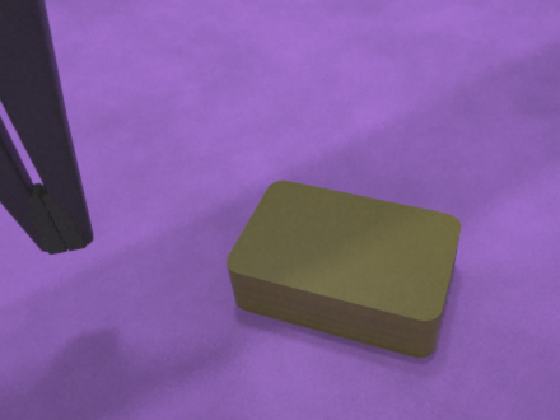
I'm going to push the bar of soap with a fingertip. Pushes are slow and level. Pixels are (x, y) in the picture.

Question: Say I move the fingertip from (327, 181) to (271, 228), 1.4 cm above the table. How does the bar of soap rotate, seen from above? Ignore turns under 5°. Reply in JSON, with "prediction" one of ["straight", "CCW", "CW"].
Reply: {"prediction": "CCW"}
